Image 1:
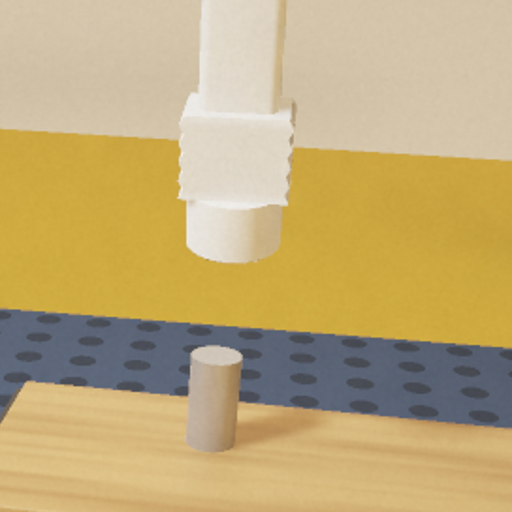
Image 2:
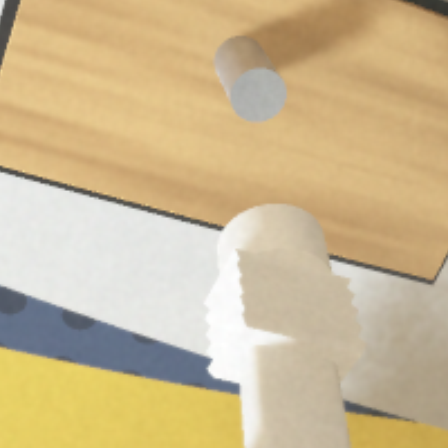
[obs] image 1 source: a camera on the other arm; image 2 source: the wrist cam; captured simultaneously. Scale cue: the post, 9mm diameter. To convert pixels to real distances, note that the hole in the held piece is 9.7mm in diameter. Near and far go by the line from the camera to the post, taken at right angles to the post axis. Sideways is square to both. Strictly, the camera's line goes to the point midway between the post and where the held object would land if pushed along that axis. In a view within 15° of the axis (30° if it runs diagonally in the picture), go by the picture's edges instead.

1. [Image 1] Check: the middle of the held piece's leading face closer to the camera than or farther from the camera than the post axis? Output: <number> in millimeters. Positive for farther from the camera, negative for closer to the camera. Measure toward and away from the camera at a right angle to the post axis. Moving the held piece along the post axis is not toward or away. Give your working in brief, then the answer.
Image 1: leading end at [232, 242], post at [216, 355]
Image 2: leading end at [270, 244], post at [258, 95]
Let g be the gap along the axis, d the offset away from image 1's camera, and s the offset to the right in image 1
s ≈ 1.1 mm
In image 1 it looks 17.9 mm out along the axis: 0.93 g + 0.37 d = 17.9
In image 2 it looks 18.7 mm out along the axis: 0.41 g - 0.65 d + 0.65 s = 18.7
Solving: g = 24.2 mm, d = -12.4 mm
So: -12.4

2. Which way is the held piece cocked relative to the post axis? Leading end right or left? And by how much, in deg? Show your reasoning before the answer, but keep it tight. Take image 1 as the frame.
Leading end at [232, 242]
30 mm back along its center line: [241, 52]
If it were straight, that would be at [248, 43]
The difference has a component of 6.2 px left
At about 6.99 px/mm, that's 6.2 / 6.99 = 0.9 mm
Its tail end leans asin(0.9 / 30) = 2° that way, so its leading end points right
So: Right, 2°

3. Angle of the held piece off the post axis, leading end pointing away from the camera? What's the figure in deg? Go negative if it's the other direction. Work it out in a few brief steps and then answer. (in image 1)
If it were straight, the held piece would be seen about 74° from end-on
It's seen about 63° from end-on
Its tail end leans 74 - 63 = 11° closer to the camera, so its leading end points farther from the camera
So: 11
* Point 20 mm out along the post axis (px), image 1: [225, 245]
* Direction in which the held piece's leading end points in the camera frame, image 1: [0.01, 0.80, 0.60]
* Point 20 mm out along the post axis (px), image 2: [287, 148]
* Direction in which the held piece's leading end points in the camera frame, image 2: [0.09, -0.53, 0.84]
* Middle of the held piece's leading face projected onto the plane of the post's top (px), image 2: [240, 167]
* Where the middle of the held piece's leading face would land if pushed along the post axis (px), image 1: [221, 383]
